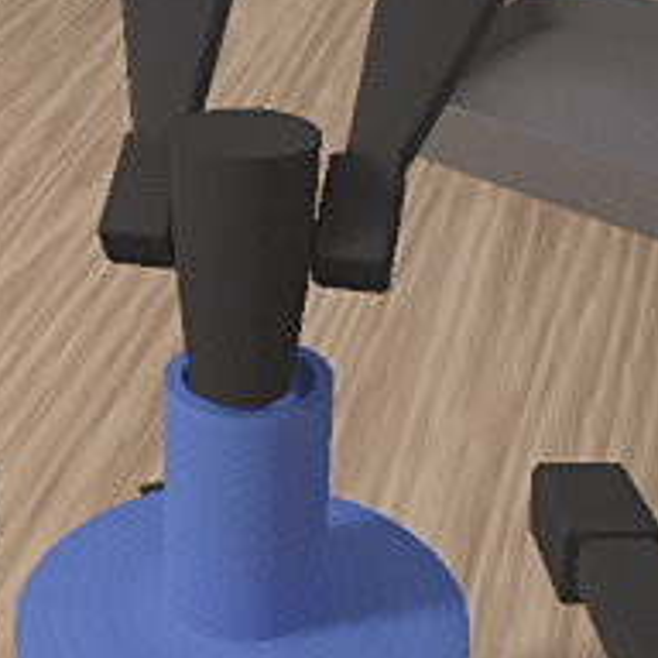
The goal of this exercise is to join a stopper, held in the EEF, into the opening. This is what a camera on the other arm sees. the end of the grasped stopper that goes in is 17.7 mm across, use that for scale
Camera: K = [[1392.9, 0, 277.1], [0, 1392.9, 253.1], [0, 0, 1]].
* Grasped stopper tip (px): (240, 382)
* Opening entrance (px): (249, 374)
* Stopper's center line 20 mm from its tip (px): (243, 245)
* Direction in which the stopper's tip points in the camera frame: [-0.03, 0.91, 0.41]
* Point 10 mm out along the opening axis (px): (250, 309)
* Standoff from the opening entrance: 1.4 mm
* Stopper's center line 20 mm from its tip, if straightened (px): (243, 245)
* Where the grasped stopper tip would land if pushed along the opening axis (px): (240, 390)
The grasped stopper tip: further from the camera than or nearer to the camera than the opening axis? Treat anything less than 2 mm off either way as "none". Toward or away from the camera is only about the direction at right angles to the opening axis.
Nearer
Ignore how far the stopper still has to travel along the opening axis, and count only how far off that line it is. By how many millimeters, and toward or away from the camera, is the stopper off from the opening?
4.5 mm toward the camera.
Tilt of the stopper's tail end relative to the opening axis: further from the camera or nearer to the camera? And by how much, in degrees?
0°
